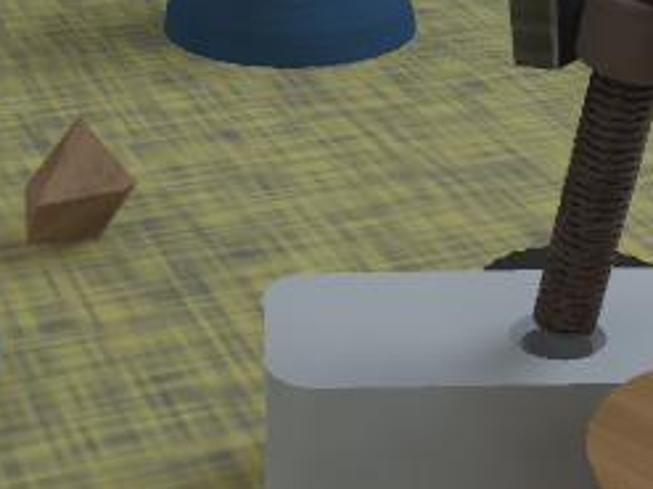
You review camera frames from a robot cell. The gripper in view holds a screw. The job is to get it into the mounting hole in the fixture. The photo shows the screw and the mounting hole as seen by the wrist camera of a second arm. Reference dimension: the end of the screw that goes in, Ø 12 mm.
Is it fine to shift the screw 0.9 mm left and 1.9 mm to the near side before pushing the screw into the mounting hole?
No. Swing the screw's back end 8° left and 5° to the far side, pivoting on its tip. Then make that move, and push it straight in.

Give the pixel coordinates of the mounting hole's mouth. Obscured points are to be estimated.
(557, 335)

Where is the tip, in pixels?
(563, 321)

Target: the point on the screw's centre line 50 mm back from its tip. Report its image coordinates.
(628, 72)

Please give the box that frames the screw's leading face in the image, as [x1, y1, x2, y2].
[532, 303, 595, 340]

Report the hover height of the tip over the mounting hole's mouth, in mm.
1.9 mm

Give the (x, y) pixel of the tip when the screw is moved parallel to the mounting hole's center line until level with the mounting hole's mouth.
(563, 330)
